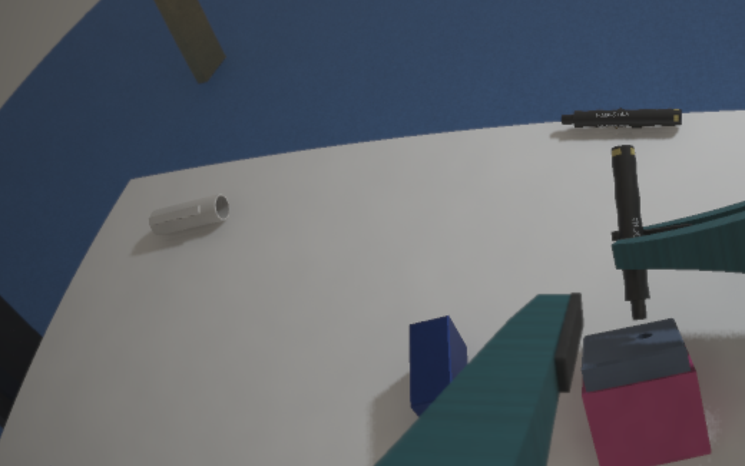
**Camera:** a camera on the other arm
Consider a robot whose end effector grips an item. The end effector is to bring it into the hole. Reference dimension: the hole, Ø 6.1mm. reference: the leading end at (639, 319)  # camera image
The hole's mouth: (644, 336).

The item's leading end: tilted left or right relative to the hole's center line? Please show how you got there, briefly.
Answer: Leading end at (639, 319)
50 mm back along its center line: (626, 182)
If it were straight, that would be at (612, 182)
The difference has a component of 13.7 px right
At about 2.82 px/mm, that's 13.7 / 2.82 = 4.9 mm
Its tail end leans asin(4.9 / 50) = 6° that way, so its leading end points left
So: Left
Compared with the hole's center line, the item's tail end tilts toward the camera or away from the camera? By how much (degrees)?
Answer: Away, 15 deg
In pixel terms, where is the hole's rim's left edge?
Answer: (636, 337)
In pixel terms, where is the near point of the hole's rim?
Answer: (645, 338)
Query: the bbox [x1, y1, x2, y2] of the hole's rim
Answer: [636, 333, 652, 338]
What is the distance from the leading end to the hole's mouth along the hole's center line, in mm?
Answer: 6.8 mm
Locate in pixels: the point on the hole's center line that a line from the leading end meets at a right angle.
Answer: (641, 318)
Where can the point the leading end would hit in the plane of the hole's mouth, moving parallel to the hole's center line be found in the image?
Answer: (643, 337)
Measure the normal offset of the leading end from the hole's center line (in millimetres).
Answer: 1.6 mm
